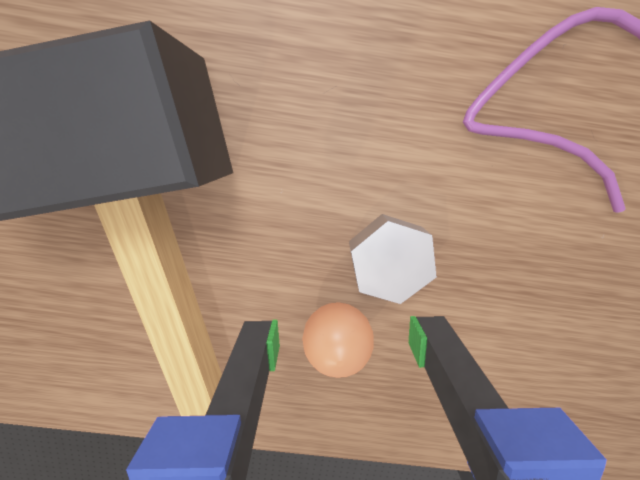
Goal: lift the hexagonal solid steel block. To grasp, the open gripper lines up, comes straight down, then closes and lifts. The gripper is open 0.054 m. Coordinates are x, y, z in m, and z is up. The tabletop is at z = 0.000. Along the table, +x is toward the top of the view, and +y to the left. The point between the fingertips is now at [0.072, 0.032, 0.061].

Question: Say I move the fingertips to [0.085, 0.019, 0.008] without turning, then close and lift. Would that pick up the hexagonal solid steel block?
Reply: No.

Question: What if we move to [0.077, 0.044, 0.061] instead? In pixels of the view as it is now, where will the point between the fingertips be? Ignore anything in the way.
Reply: [315, 322]

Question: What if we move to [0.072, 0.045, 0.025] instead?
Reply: [314, 290]
